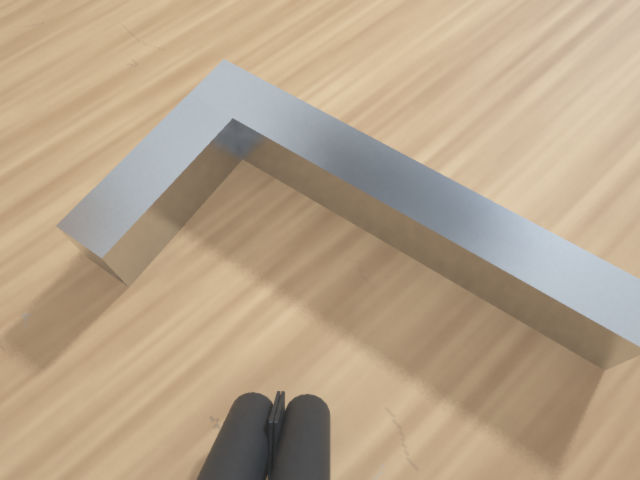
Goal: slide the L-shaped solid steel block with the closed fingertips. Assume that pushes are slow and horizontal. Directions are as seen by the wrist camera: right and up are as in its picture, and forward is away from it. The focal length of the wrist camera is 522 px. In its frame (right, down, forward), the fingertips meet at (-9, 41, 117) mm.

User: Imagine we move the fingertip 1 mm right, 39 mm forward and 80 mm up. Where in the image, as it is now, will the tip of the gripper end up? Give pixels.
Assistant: (294, 109)

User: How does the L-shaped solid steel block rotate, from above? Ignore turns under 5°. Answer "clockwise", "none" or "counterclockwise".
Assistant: clockwise
